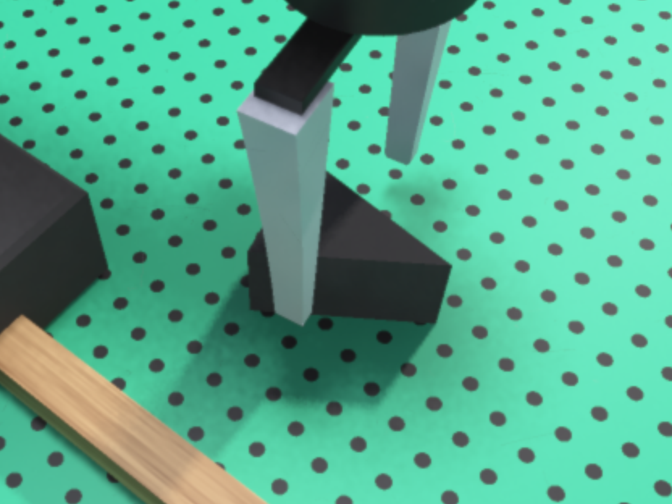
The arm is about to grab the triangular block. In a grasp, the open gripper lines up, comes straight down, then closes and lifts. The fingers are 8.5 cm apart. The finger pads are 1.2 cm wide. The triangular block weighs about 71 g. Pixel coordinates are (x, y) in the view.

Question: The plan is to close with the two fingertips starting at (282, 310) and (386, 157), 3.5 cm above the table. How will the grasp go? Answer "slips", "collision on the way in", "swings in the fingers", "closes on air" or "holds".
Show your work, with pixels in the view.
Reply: Way in: clear.
The fingers overlap it by 0.7 cm from their tips.
Width at the pads: 3.9 cm
Once gripped, the pads press on it about 20° from head-on.
Weight: about 71 g
Center of mass: (330, 253), 0.1 cm horizontally from the middle of where it's gripped
The pads can hold that.
Answer: holds
